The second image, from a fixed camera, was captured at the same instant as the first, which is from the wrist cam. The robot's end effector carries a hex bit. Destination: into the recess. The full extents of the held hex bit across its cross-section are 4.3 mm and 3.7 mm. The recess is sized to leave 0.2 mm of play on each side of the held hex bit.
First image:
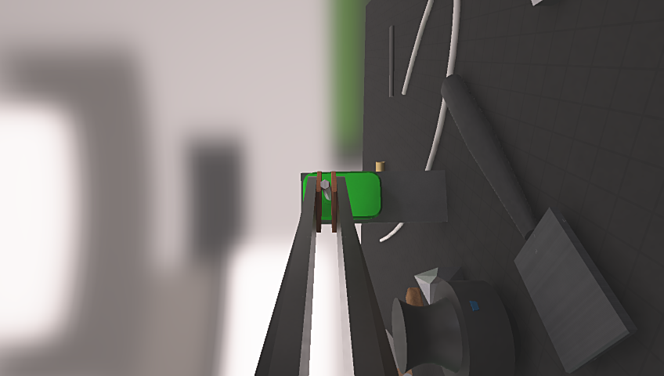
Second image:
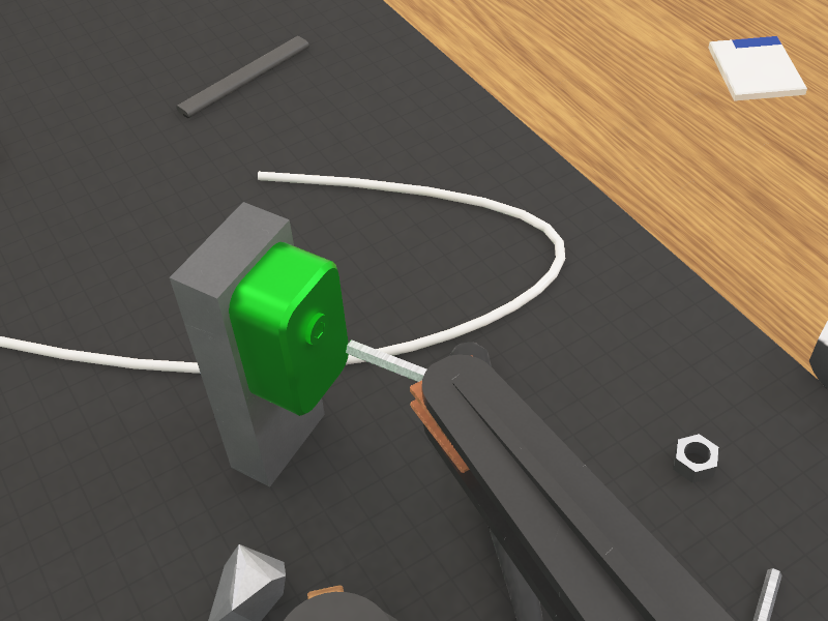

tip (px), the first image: x=329, y=196
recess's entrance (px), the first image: x=329, y=196
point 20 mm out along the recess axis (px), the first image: x=330, y=192
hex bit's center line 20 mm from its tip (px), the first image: x=328, y=192
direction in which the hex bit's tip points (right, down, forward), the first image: [0.05, 0.12, 0.99]
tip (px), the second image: x=349, y=346
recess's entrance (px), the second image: x=319, y=330
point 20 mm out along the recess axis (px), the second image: x=382, y=357
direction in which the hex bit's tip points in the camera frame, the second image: [-0.87, -0.32, 0.39]
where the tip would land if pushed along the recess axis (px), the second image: x=317, y=332
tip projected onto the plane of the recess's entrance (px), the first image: x=329, y=198

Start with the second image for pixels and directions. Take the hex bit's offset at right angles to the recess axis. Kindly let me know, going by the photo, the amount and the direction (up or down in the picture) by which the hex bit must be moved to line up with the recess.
Up, 1.0 mm

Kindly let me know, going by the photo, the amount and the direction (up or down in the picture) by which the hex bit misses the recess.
Down, 1.0 mm

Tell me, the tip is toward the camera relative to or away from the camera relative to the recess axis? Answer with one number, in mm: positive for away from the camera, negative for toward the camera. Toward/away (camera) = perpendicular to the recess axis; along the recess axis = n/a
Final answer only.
-0.7

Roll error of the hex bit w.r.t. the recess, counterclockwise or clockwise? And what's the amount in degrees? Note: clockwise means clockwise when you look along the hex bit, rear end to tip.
Unclear from this view: somewhere between 18° clockwise and 12° counterclockwise. I'd look again from closer, or from another side.
